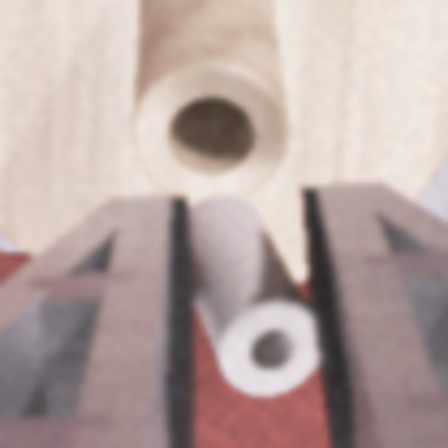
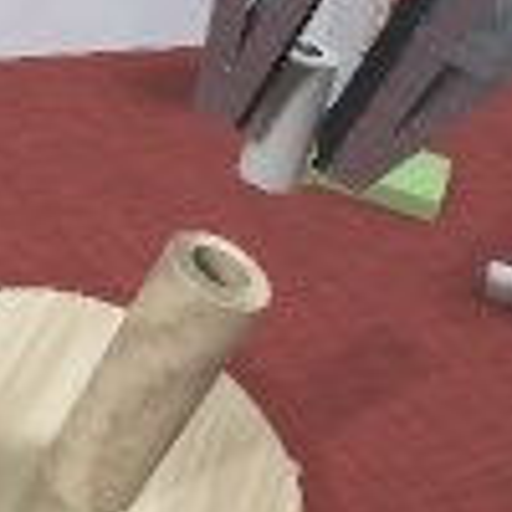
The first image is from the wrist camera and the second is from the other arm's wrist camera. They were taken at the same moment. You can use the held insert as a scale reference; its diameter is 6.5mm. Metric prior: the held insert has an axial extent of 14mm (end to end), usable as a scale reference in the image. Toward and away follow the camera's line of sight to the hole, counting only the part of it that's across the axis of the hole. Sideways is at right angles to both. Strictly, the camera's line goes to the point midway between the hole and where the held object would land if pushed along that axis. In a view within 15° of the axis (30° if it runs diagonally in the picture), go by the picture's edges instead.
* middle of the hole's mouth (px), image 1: (210, 136)
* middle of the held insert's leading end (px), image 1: (218, 235)
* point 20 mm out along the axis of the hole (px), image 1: (216, 286)
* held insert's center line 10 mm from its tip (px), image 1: (255, 313)
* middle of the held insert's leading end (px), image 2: (269, 175)
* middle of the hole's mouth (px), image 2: (221, 267)
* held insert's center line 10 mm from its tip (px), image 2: (296, 87)
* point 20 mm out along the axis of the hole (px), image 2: (314, 112)
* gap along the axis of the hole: 11 mm
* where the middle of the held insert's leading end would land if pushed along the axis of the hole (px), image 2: (220, 258)
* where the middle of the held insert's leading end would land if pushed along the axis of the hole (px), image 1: (215, 157)
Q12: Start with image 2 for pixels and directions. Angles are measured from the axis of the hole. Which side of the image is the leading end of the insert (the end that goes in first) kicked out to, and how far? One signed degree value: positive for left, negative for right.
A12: -12°
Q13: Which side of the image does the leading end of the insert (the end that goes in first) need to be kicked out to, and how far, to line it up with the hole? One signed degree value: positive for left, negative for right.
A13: 12°
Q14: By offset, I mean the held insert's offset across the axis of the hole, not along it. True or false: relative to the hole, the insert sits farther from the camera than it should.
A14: True
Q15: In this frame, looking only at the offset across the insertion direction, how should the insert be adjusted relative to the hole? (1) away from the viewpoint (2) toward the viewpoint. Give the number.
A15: 2
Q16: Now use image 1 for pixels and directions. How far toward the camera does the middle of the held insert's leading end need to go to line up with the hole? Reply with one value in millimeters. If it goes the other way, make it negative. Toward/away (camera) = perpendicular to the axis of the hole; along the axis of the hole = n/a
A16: 2
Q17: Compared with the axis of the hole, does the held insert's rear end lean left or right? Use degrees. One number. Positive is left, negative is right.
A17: -12
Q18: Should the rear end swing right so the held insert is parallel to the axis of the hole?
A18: no
